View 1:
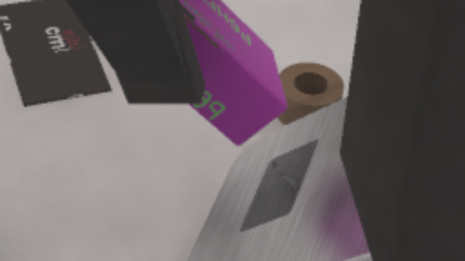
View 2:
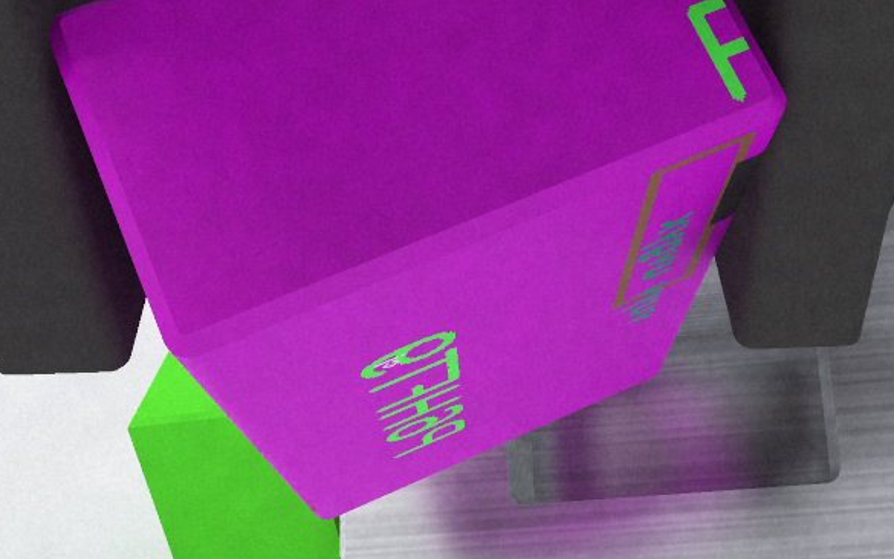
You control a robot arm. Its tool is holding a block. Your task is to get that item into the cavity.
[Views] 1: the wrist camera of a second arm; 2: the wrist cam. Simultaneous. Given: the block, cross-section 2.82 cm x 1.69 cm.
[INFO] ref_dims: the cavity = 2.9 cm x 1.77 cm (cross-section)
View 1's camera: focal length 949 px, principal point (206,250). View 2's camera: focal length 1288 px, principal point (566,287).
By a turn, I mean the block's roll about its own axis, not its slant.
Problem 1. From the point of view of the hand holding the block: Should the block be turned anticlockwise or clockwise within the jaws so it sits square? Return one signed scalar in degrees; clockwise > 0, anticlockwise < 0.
22
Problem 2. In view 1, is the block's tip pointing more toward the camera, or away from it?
Away
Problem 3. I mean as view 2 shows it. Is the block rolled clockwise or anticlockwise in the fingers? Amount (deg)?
Anticlockwise, 22 degrees
